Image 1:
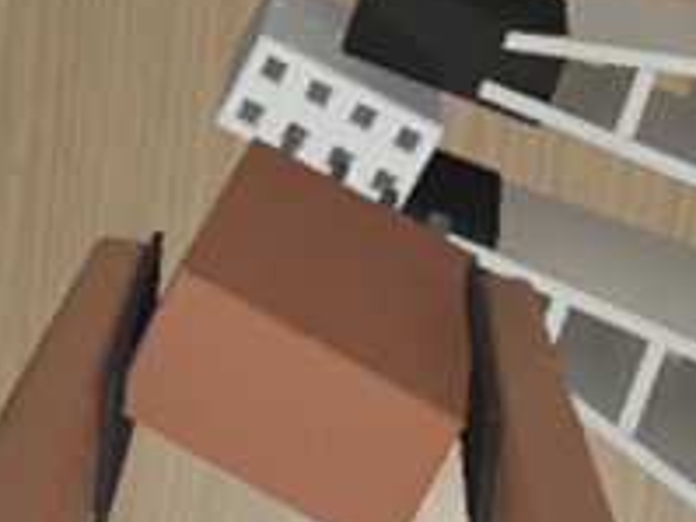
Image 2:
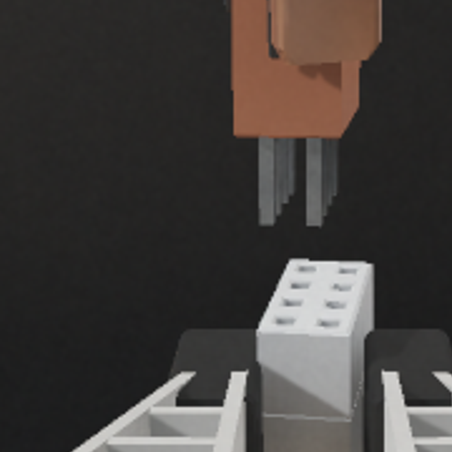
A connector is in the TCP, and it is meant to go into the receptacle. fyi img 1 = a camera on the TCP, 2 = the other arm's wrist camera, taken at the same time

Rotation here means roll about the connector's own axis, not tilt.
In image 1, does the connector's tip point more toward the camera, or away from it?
Away
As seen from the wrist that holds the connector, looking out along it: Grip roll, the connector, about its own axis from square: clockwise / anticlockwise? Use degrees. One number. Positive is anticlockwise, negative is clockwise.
-21
